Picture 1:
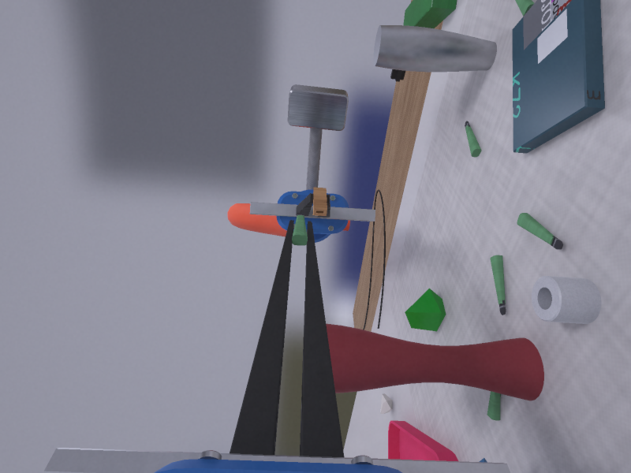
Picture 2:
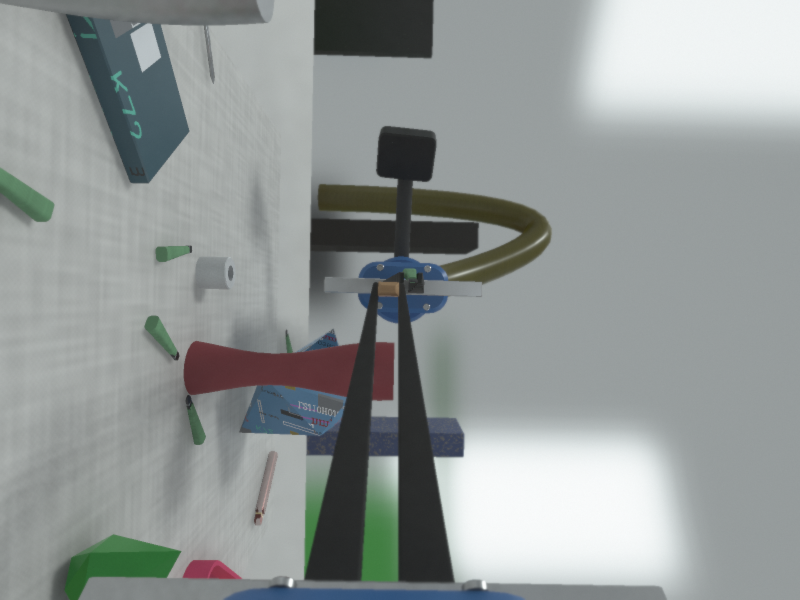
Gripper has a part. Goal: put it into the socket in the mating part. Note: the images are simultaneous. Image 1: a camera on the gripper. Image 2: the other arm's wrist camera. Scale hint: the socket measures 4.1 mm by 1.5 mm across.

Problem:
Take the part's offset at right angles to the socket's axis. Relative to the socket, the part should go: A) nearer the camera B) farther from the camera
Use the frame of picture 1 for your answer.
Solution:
B
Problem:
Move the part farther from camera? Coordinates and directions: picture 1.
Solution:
Yes
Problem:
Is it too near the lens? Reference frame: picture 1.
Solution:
Yes
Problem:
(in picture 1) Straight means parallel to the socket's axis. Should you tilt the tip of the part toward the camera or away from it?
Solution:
toward
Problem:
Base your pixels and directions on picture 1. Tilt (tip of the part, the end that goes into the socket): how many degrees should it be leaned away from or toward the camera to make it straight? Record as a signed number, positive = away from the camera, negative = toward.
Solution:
-10°
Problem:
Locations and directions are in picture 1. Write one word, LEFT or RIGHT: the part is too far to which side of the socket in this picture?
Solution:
LEFT
